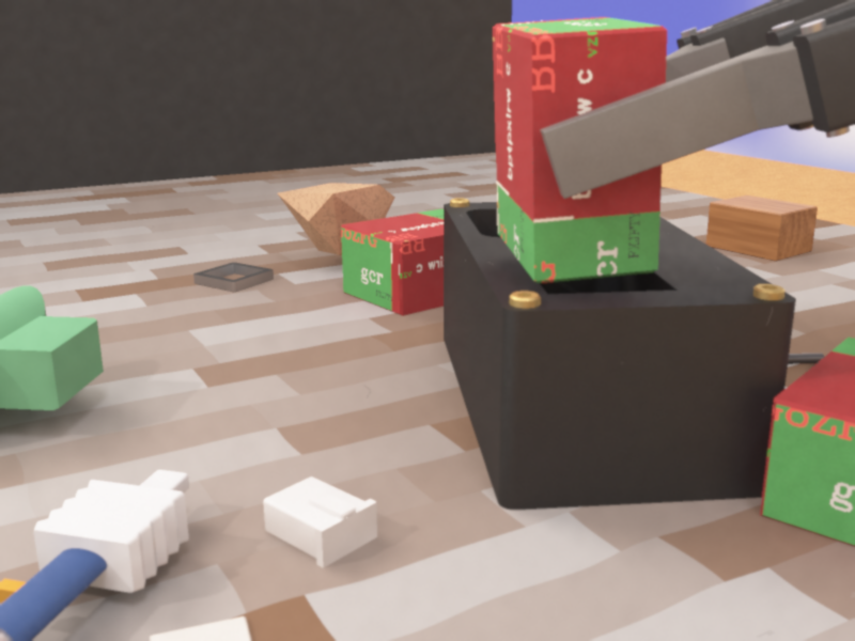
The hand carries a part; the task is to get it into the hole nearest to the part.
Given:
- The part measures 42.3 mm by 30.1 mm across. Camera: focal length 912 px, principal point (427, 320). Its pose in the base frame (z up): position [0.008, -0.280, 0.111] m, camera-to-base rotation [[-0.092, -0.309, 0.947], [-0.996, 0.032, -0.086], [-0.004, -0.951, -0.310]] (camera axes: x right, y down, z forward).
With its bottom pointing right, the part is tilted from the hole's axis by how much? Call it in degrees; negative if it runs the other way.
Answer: 2

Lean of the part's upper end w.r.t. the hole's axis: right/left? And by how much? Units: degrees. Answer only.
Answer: Left, 2°

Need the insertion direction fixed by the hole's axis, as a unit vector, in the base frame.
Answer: [0.00, 0.00, -1.00]

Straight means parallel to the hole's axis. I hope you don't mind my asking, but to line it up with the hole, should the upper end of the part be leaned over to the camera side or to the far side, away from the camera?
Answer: Far side

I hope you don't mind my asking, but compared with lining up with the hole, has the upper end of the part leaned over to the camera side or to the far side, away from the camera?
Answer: Camera side

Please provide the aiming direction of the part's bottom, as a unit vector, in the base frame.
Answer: [0.05, -0.05, -1.00]

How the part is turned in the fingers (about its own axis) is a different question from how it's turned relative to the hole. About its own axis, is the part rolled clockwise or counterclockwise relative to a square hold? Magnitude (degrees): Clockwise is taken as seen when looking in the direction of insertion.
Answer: Counterclockwise, 7°

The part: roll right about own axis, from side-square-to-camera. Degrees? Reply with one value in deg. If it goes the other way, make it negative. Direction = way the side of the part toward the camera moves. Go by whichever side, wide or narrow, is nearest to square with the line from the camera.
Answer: 16

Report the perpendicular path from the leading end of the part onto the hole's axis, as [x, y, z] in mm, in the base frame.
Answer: [0.1, -4.8, 0.0]

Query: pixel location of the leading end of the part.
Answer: (571, 253)

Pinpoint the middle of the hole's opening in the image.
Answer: (589, 268)

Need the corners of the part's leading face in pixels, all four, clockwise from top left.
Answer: (501, 236), (600, 228), (652, 272), (537, 283)

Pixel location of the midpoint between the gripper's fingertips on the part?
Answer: (537, 151)

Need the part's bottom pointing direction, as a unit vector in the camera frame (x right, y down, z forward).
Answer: [0.05, 0.93, 0.36]

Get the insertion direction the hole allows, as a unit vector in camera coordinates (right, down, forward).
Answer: [0.00, 0.95, 0.31]

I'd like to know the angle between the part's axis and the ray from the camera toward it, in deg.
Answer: 73°

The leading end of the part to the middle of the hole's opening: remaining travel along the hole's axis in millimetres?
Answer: 4.3 mm

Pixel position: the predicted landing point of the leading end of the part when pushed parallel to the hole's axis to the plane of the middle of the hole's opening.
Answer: (571, 269)

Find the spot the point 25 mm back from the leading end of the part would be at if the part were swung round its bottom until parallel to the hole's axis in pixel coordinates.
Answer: (576, 155)
